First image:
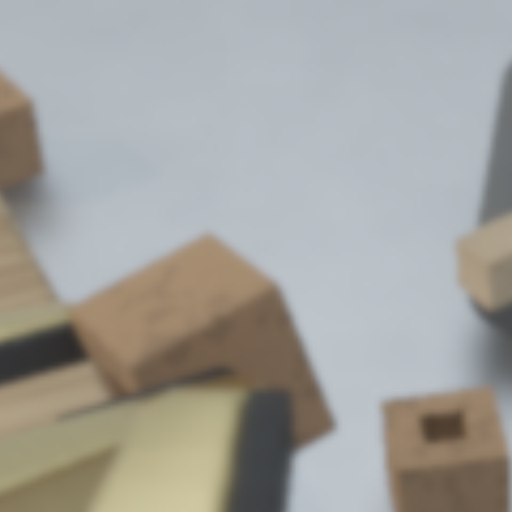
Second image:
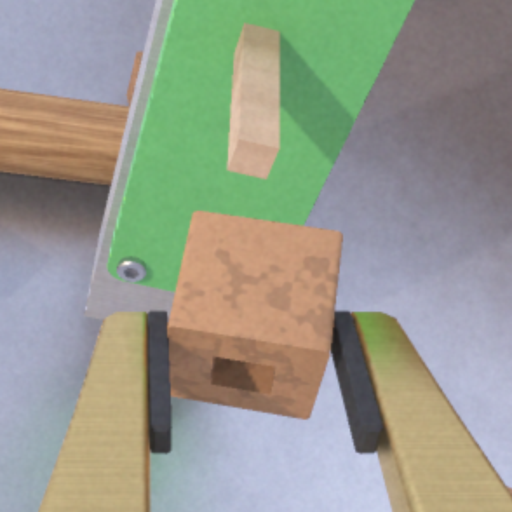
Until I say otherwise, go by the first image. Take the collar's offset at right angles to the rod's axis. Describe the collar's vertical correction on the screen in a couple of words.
Move it down

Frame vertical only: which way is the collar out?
Toward the top

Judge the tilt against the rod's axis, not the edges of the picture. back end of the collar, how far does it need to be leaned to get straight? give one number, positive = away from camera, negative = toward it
-10°

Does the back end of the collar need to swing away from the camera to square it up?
No

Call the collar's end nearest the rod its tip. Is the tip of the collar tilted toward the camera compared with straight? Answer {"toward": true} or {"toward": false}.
{"toward": true}

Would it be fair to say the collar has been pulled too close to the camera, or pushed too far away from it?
pulled

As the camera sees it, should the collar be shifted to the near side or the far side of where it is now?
the far side

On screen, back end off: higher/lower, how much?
Lower, 6°

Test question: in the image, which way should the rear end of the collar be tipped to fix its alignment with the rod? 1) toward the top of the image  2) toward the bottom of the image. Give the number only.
1
